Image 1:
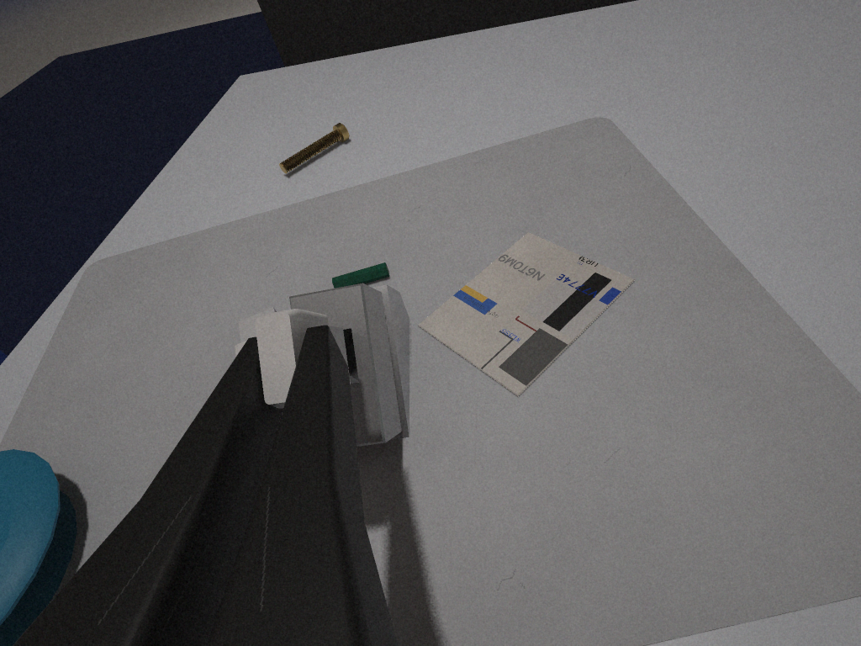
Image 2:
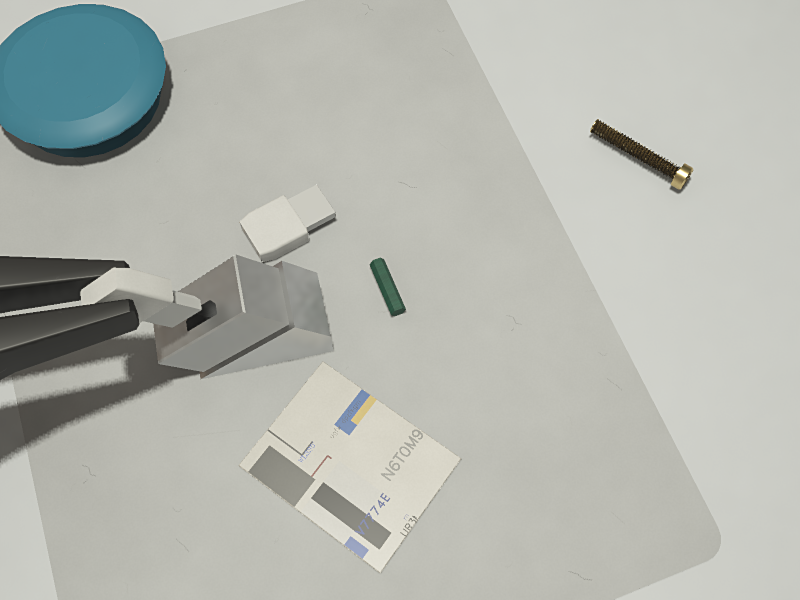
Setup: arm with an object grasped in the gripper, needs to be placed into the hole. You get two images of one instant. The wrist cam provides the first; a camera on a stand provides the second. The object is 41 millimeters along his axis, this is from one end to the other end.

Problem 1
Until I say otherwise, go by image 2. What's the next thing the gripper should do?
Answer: It's lined up and straight, so push it straight in.

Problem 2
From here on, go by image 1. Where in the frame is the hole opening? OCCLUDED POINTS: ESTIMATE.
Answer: (344,357)

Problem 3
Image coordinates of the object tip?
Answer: (336,357)

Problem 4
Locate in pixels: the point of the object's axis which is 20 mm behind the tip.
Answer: (311,357)

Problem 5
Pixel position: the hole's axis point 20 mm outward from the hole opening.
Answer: (322,357)

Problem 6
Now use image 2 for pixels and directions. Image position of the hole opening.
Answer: (200,314)

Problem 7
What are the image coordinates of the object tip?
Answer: (186,310)

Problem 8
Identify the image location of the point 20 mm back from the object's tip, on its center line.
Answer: (145,300)

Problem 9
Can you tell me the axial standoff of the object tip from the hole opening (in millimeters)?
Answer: 7.6 mm

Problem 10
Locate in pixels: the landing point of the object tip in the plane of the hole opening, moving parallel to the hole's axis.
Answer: (200,314)

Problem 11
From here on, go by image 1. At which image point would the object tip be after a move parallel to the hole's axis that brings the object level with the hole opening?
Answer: (343,357)
